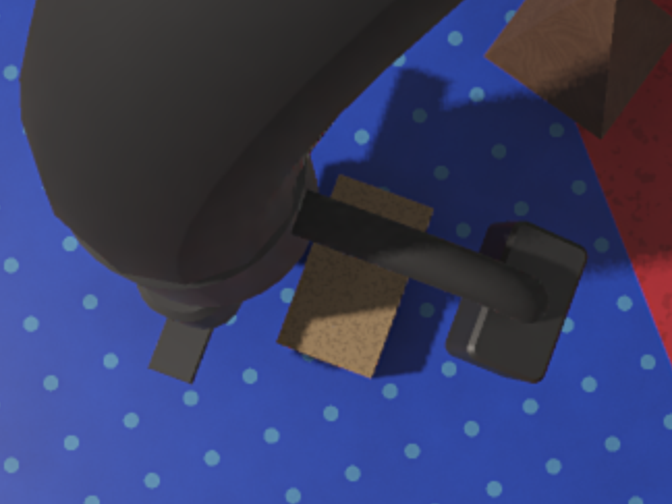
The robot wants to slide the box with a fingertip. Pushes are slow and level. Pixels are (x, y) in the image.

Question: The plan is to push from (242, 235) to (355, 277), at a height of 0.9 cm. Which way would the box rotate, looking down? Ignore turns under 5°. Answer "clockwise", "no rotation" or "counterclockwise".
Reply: no rotation
